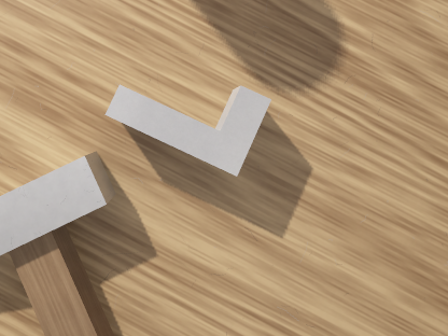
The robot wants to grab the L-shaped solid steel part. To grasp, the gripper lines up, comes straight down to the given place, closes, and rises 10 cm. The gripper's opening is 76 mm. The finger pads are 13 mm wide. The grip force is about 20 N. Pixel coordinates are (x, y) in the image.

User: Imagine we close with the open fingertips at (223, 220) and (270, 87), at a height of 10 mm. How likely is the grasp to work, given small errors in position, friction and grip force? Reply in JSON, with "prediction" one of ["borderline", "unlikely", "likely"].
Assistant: {"prediction": "borderline"}
